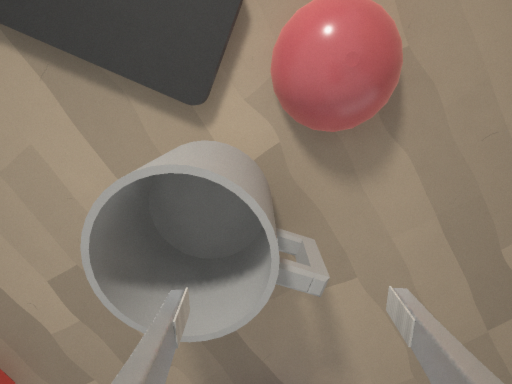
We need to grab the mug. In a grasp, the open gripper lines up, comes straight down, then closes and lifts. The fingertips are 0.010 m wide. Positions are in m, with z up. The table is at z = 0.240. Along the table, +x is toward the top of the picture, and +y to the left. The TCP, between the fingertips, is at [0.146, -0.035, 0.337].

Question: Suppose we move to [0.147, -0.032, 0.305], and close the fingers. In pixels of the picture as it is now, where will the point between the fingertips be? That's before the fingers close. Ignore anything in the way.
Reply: [274, 253]

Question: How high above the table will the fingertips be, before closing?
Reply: 0.065 m

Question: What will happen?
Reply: It's held firmly, and lifts cleanly.

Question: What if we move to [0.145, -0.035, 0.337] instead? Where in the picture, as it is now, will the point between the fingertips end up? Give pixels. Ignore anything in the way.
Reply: [287, 299]

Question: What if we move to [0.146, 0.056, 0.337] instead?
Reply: [40, 297]
